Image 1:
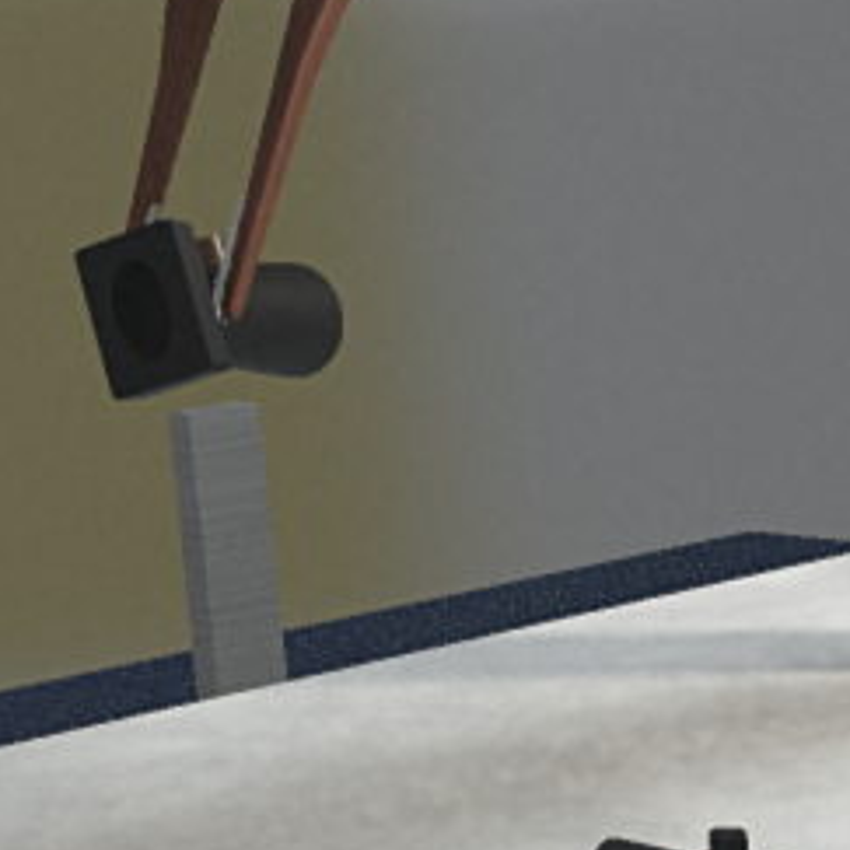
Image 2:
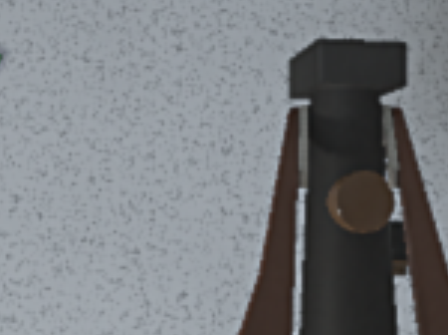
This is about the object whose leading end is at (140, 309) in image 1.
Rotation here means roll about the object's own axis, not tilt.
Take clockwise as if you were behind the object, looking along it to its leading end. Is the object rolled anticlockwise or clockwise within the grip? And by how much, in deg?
14.8 degrees clockwise
